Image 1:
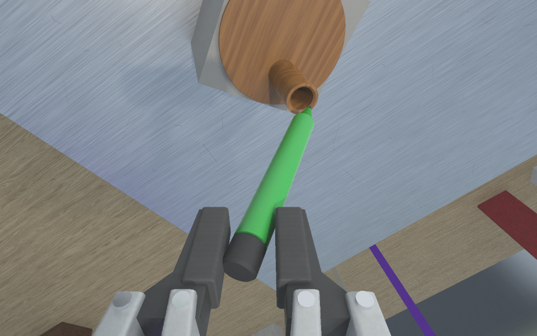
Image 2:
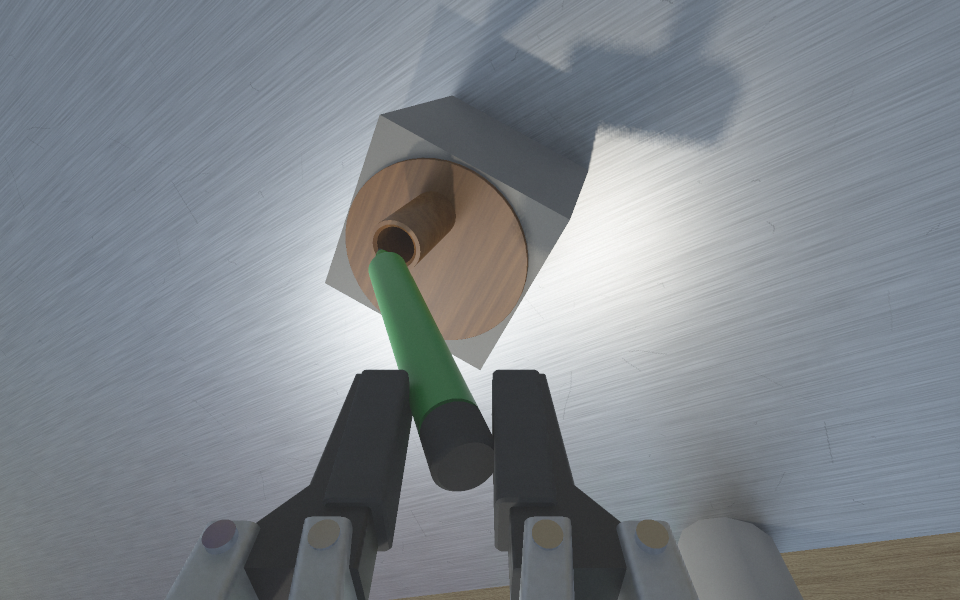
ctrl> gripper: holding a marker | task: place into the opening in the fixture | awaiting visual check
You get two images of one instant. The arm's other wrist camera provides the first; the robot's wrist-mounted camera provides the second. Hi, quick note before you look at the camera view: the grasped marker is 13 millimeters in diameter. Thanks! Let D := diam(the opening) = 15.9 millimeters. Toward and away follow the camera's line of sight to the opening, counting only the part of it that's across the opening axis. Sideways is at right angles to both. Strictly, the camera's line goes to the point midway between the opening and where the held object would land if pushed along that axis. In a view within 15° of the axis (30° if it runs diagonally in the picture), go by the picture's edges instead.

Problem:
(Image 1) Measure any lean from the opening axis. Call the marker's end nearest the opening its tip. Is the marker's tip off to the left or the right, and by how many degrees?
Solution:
The right, 26°

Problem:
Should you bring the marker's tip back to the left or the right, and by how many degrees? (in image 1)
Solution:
The left, 26°

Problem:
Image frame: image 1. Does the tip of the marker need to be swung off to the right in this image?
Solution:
No.

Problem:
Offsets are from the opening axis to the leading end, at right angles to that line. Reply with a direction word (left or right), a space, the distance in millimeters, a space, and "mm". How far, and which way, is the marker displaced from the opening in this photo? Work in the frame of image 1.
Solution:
right 0.9 mm

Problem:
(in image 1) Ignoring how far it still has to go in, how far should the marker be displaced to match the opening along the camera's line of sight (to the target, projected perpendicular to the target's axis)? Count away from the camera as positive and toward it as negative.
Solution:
-2.6 mm

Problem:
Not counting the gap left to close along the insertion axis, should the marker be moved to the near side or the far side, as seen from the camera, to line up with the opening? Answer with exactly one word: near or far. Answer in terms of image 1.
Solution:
near

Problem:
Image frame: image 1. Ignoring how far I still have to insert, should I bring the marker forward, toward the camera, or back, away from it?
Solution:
I should bring it forward.
